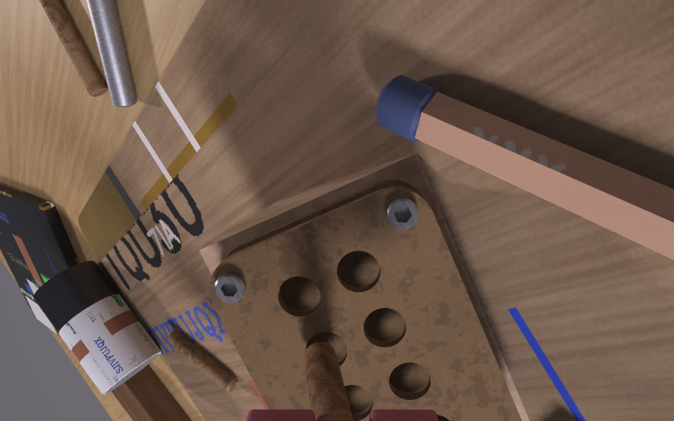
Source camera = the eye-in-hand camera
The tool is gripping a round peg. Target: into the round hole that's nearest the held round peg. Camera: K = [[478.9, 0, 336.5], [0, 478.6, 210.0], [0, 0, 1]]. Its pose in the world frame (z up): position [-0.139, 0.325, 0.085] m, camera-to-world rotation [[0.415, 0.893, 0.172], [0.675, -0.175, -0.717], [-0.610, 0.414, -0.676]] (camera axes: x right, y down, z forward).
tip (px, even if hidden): (319, 354)
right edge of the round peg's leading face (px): (330, 354)
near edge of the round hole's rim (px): (329, 332)
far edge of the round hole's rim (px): (323, 369)
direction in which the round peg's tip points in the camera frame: [-0.13, -0.21, 0.97]
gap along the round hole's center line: 2 mm
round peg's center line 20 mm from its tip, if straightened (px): (310, 415)
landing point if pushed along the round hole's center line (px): (320, 349)
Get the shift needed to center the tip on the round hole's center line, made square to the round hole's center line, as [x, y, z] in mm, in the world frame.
[0.9, 0.8, -0.6]
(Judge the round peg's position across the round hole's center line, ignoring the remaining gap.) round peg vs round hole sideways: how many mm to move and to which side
1 mm, right
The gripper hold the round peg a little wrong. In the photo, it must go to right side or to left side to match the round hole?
Right side
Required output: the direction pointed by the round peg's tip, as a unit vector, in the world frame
[-0.08, -0.75, -0.66]
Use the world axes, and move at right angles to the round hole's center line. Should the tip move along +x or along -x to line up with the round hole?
+x
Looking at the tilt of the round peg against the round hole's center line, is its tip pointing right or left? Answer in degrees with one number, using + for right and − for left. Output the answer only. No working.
-10
